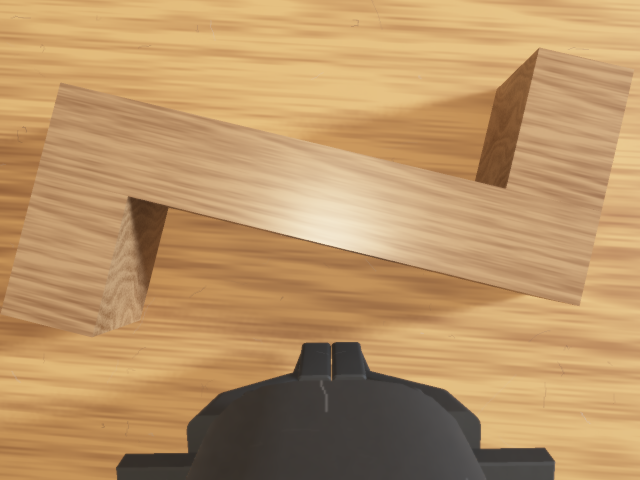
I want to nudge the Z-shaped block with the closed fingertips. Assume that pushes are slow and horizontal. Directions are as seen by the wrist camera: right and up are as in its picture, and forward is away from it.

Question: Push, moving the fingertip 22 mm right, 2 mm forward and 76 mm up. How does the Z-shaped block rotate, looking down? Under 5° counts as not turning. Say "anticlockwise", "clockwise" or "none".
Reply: anticlockwise

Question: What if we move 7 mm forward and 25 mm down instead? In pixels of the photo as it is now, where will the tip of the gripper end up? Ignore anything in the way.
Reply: (331, 444)

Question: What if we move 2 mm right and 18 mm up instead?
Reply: (338, 321)
